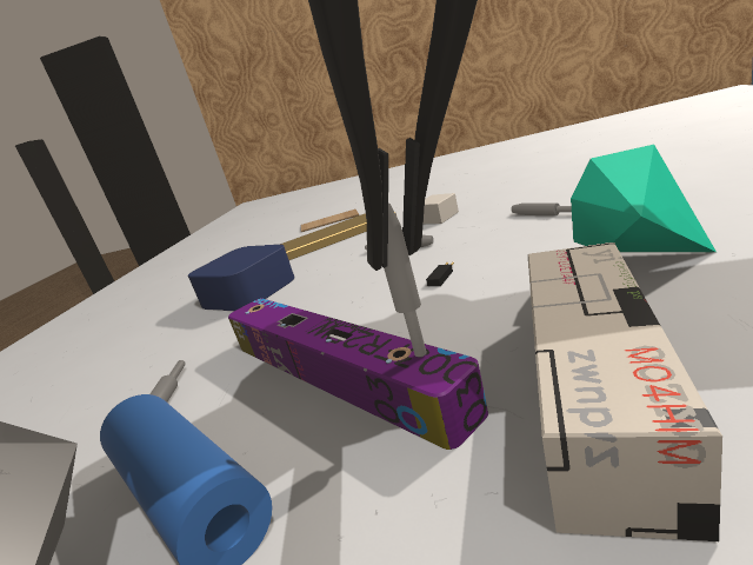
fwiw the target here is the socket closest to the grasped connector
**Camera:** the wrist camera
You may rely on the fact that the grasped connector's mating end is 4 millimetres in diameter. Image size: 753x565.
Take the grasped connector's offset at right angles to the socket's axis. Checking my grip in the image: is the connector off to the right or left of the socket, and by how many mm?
Right, 7.0 mm
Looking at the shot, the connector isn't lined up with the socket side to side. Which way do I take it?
Left
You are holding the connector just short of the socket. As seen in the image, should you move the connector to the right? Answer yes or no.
No
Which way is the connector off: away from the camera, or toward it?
toward
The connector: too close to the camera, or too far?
Too close
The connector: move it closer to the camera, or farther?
Farther
